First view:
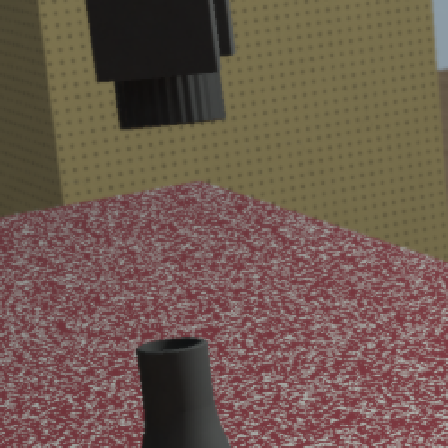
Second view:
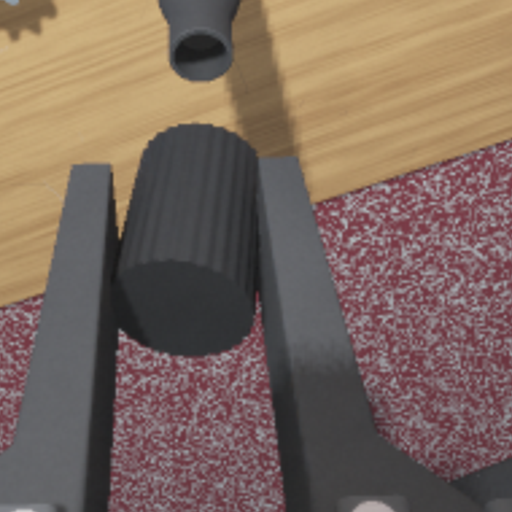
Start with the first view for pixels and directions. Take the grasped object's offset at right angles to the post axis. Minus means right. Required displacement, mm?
6 mm
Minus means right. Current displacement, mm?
-6 mm
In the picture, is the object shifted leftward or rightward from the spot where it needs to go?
It's shifted rightward.
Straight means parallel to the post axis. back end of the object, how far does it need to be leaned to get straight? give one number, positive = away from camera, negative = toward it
-6.9°
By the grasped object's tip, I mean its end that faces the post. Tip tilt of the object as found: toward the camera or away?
As found, the tip is tilted 6.9° toward the camera.
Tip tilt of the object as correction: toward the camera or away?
As correction, the tip should be tilted 6.9° away from the camera.
